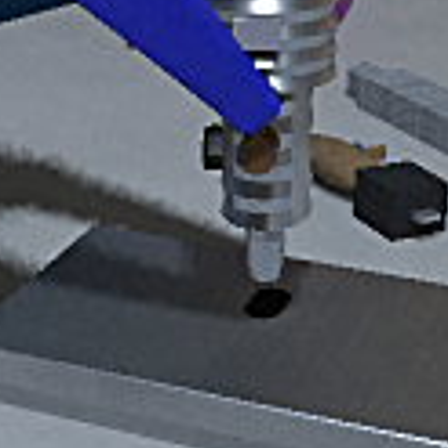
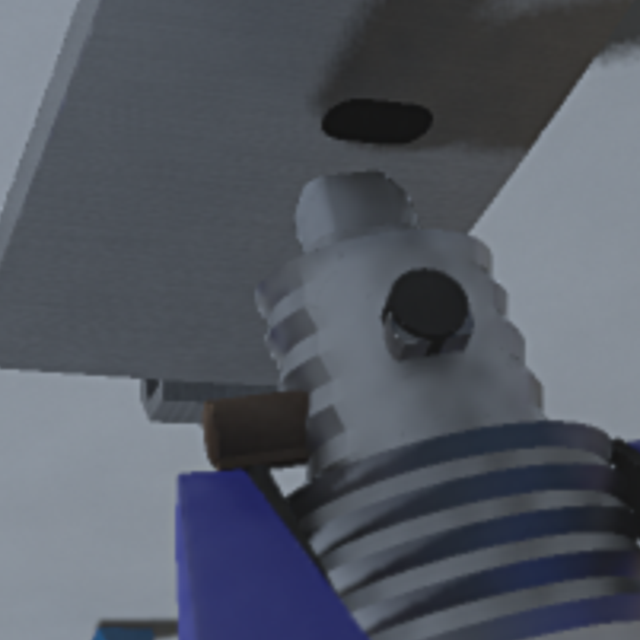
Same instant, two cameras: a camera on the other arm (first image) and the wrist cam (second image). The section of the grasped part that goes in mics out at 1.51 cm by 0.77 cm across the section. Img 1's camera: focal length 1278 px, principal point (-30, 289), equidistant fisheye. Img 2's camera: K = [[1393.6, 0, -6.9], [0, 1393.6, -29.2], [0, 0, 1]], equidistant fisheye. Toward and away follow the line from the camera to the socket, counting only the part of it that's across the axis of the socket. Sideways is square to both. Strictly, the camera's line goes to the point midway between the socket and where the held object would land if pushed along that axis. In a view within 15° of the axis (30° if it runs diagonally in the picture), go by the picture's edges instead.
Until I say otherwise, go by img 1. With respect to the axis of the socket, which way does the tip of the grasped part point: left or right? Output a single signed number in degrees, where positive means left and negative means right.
-1
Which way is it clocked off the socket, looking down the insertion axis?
Counterclockwise
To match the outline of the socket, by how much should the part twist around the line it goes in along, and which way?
Clockwise, 12°.
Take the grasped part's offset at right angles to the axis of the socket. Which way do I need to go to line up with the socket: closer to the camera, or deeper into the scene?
Deeper into the scene.
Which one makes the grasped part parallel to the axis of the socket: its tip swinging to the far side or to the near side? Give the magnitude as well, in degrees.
far side, 4°
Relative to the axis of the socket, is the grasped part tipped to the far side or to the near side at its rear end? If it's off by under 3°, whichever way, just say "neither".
far side
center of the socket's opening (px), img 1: (267, 303)
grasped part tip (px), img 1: (265, 271)
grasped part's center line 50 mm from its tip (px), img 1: (267, 37)
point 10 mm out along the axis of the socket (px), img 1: (269, 261)
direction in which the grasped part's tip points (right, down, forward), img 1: [0.06, 0.93, 0.37]
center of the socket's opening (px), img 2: (377, 122)
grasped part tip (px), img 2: (344, 188)
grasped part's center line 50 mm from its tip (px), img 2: (459, 548)
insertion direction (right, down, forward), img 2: [-0.03, -0.69, 0.73]
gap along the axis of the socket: 10.7 mm
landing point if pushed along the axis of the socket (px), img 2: (329, 123)
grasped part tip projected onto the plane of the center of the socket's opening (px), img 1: (263, 316)
